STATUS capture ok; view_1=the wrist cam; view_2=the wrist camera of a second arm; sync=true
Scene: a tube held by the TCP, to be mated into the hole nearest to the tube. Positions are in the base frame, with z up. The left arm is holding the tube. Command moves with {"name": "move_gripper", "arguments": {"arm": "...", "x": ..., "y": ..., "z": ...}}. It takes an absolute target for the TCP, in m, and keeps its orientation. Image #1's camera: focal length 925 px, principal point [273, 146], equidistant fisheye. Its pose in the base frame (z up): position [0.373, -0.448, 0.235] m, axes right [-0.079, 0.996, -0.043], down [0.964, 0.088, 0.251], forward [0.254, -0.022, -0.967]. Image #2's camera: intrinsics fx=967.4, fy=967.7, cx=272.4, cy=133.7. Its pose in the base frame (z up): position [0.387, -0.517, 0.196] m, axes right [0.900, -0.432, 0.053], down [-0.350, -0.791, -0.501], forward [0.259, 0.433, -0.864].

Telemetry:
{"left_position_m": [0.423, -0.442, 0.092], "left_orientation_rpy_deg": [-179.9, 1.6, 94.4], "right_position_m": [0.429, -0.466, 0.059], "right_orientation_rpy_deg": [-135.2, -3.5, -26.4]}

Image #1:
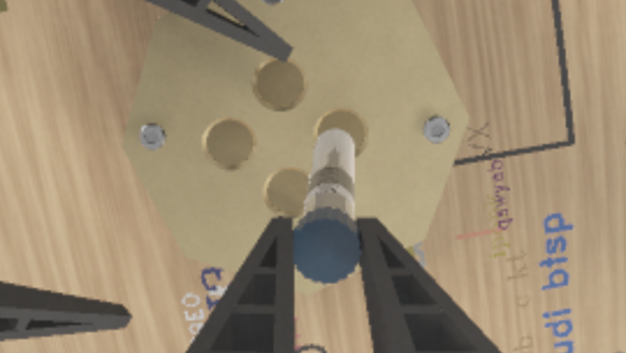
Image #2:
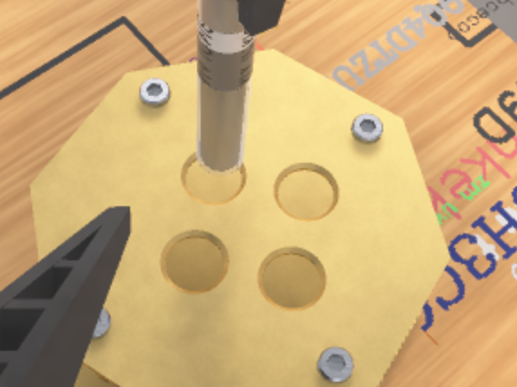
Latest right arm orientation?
[-135.2, -3.5, -26.4]

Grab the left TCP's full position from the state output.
[0.423, -0.442, 0.092]

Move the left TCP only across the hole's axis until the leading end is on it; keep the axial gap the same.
{"name": "move_gripper", "arguments": {"arm": "left", "x": 0.422, "y": -0.440, "z": 0.092}}
